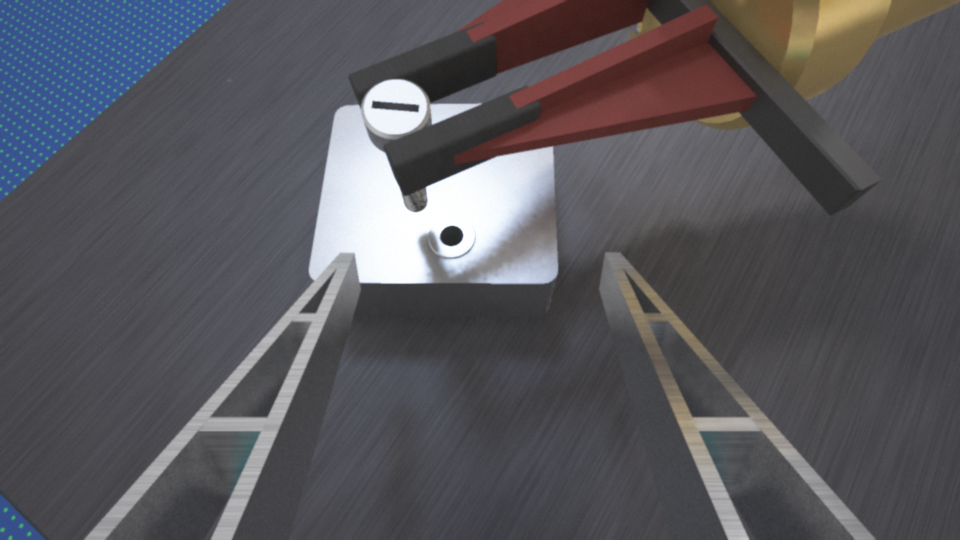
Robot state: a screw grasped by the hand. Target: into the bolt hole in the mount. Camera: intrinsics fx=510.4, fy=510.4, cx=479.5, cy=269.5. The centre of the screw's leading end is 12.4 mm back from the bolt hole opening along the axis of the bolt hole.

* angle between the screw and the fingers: 89°
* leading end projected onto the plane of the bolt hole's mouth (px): (421, 220)
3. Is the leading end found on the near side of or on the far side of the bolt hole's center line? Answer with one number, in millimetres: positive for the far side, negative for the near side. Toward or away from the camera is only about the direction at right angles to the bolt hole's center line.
8.3
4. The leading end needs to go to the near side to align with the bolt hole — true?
yes
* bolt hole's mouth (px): (451, 235)
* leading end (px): (416, 201)
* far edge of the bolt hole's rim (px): (448, 225)
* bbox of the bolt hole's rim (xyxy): [439, 225, 463, 246]
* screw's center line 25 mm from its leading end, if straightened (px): (401, 154)
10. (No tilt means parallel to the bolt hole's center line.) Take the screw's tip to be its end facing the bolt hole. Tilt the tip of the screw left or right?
Right
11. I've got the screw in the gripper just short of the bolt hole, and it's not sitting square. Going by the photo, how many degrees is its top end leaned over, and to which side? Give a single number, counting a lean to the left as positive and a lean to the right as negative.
-2°
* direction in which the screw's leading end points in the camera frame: [-0.03, 0.27, 0.96]
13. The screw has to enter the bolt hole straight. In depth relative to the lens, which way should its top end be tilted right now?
Away from the lens
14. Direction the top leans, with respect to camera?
Toward the camera.
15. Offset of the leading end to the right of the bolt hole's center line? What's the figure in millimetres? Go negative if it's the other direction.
-8.4
